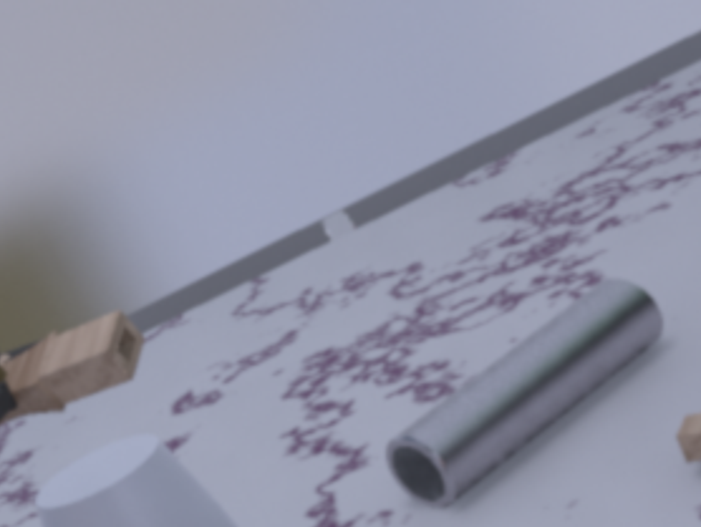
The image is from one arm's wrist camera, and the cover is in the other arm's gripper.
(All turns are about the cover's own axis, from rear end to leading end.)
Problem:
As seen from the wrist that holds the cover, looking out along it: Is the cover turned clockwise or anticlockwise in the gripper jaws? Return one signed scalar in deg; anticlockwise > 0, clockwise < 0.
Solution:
-21
